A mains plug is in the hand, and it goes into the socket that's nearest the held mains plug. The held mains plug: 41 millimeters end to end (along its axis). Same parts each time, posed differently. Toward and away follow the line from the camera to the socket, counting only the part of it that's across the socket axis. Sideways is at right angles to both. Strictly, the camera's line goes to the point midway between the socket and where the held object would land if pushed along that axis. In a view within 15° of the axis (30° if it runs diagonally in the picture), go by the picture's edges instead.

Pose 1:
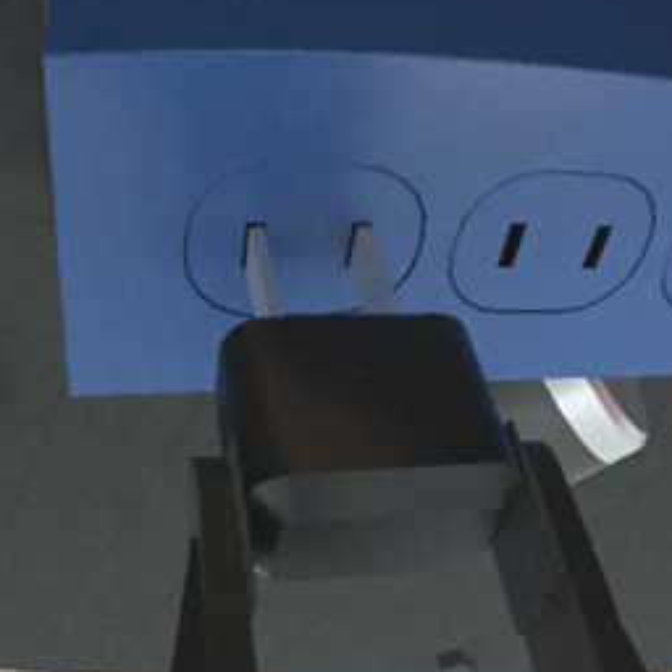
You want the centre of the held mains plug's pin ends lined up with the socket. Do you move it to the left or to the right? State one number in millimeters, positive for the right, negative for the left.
0.0
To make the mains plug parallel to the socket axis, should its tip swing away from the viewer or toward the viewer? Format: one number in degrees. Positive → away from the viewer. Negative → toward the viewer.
0
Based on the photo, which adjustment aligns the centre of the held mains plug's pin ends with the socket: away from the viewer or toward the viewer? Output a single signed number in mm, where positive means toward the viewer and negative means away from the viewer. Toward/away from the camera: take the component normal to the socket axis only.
0.0
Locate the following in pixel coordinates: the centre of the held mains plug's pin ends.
(306, 246)

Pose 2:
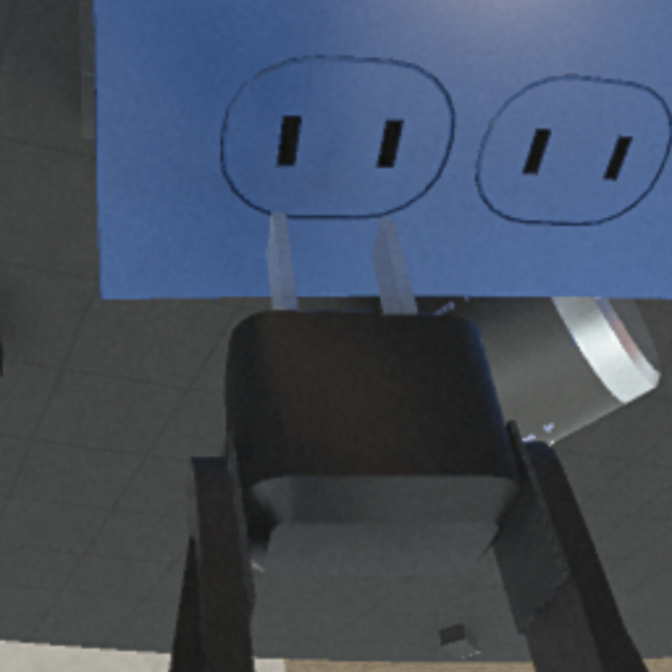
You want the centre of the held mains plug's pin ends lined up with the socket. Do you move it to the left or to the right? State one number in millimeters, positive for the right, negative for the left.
5.0
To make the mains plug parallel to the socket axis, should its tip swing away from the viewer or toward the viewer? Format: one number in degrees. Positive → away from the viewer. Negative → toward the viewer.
2
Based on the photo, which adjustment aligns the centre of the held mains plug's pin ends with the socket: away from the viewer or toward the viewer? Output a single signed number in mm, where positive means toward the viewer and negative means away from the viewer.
4.8
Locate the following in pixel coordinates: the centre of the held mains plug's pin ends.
(329, 233)

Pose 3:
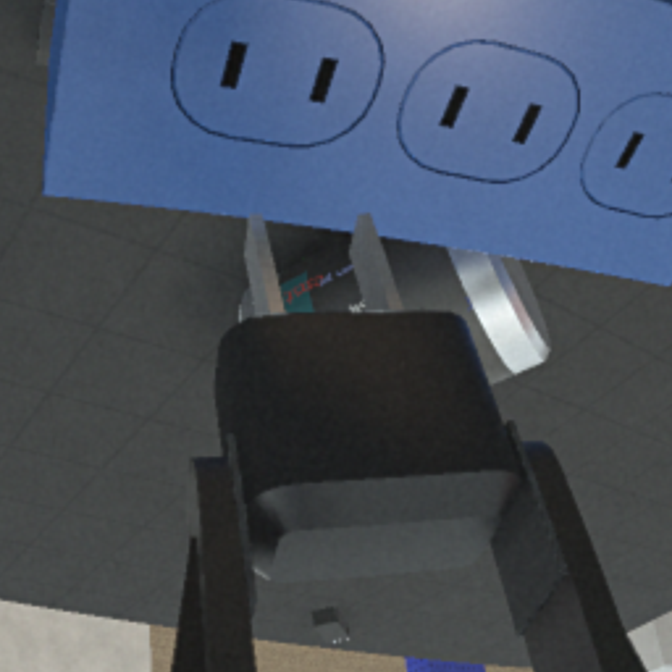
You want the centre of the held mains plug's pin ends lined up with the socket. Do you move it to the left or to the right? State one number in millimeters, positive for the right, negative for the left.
3.1
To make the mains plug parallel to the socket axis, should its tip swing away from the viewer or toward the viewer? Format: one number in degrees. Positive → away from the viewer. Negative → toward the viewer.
3
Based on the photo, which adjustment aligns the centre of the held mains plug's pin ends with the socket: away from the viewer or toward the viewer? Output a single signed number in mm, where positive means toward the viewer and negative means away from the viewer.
5.4
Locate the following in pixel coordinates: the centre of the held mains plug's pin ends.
(306, 231)

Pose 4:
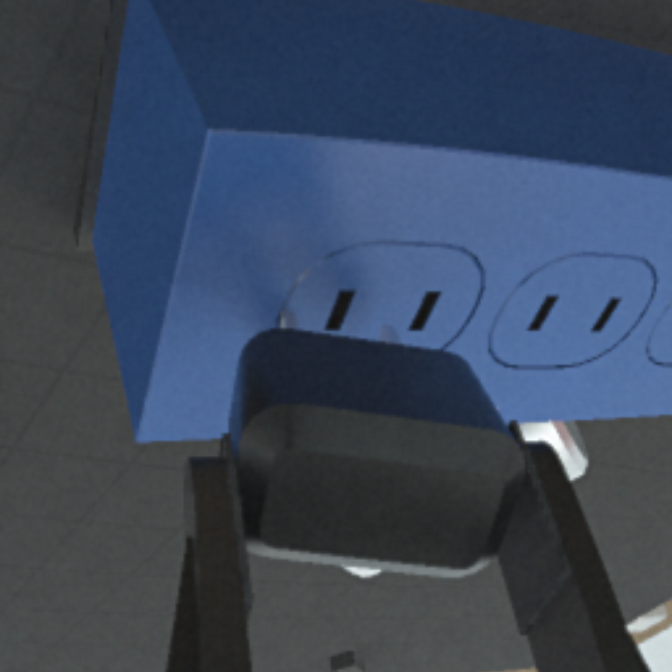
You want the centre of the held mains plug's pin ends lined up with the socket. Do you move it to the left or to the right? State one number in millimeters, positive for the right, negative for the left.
7.4
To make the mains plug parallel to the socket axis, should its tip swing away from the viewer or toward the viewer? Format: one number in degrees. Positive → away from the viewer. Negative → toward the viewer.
-29
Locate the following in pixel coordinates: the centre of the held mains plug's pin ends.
(334, 340)
